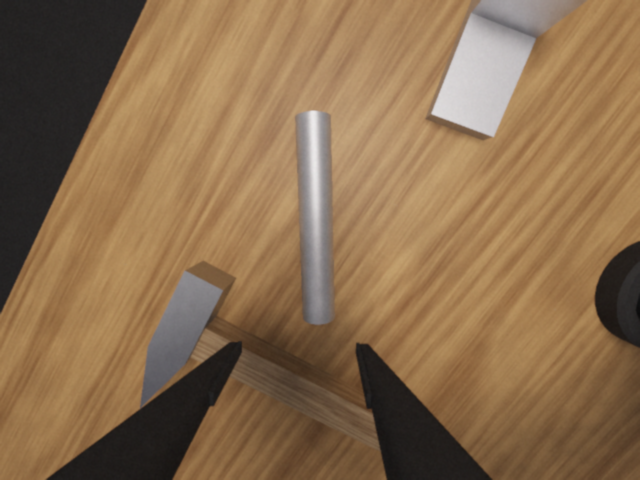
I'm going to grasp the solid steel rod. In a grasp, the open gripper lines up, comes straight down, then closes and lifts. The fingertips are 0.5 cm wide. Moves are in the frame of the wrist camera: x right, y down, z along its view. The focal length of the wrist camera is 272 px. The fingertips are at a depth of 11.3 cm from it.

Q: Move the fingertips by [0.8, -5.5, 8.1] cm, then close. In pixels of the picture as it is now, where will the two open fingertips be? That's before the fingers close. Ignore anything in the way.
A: [285, 224] and [351, 225]

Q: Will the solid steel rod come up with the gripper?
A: No

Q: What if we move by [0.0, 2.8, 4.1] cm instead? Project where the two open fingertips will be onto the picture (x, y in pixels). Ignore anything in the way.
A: [262, 367] and [346, 368]

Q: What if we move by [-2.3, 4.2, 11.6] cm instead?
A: [254, 342] and [310, 342]
